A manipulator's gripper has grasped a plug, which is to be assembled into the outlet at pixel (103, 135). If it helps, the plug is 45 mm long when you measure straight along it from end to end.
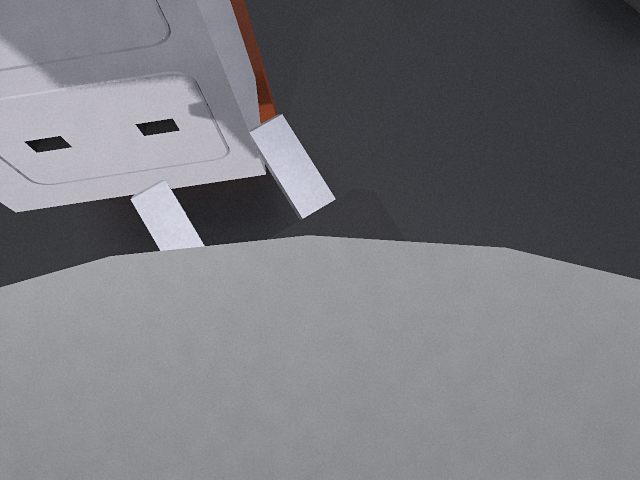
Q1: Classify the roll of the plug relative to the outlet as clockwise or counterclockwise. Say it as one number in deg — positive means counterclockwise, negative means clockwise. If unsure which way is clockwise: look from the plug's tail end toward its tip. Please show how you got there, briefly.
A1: Across its tip, its midline runs from (131, 199) to (280, 116)
Matched to the outlet, that would run from (133, 201) to (280, 113)
So it's rolled about 5° clockwise
Answer: -5
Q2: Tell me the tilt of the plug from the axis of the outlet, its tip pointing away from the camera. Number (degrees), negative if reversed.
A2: -4
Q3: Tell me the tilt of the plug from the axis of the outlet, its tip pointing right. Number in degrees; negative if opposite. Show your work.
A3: Tip at (207, 157)
10 mm back along its center line: (238, 207)
If it were straight, that would be at (212, 213)
The difference has a component of 26.9 px right
At about 6.17 px/mm, that's 26.9 / 6.17 = 4.4 mm
Its tail end leans asin(4.4 / 10) = 26° that way, so its tip points left
Answer: -26
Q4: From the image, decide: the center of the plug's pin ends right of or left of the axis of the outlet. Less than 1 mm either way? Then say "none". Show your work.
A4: Tip at (207, 157), outlet at (103, 135)
Gap along the axis ≈ 15.3 mm
Pushed straight in, it lands at (201, 77)
Its miss has a component of 100.8 px right
Scale that way ≈ 5.59 px/mm
Offset = 100.8 / 5.59 = 18.0 mm
Answer: right
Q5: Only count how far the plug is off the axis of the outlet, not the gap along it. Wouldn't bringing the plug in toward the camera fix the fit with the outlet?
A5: No
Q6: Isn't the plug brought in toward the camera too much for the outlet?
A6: Yes
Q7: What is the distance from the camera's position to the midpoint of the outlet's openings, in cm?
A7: 13.7 cm
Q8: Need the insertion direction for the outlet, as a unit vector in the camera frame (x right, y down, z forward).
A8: [-0.13, -0.94, 0.32]
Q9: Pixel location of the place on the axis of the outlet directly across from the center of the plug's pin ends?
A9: (104, 208)
